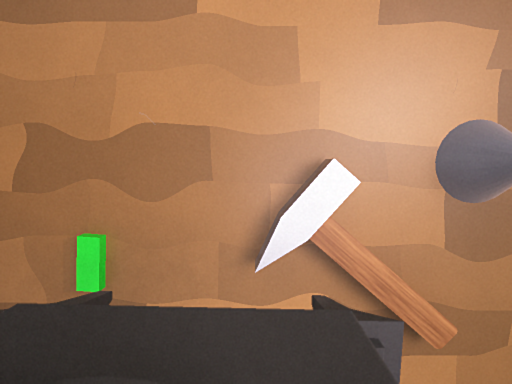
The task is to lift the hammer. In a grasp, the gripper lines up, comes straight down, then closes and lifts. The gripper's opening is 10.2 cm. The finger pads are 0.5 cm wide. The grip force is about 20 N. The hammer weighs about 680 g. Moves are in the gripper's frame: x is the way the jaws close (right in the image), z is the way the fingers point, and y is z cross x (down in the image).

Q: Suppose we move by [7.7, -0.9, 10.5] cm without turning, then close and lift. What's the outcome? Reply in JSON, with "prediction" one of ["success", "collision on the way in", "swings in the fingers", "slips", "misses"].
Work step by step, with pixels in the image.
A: Open fingertips: [260, 232] and [376, 234]
Their height above the table: 1.9 cm
Way in: clear.
The fingers overlap it by 1.0 cm from their tips.
They meet a corner or a slope.
That's too steep for friction to hold.
Answer: {"prediction": "slips"}

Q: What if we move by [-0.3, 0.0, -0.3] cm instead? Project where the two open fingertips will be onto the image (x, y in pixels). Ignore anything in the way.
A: [103, 298] and [307, 302]

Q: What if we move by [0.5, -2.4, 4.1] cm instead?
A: [151, 230] and [308, 233]

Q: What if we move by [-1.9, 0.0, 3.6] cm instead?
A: [111, 268] and [271, 271]

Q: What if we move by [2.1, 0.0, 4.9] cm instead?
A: [179, 262] and [328, 265]

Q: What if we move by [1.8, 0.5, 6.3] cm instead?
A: [180, 262] and [319, 265]

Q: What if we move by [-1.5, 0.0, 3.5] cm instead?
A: [117, 269] and [277, 272]

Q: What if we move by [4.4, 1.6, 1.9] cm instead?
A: [205, 307] and [379, 311]
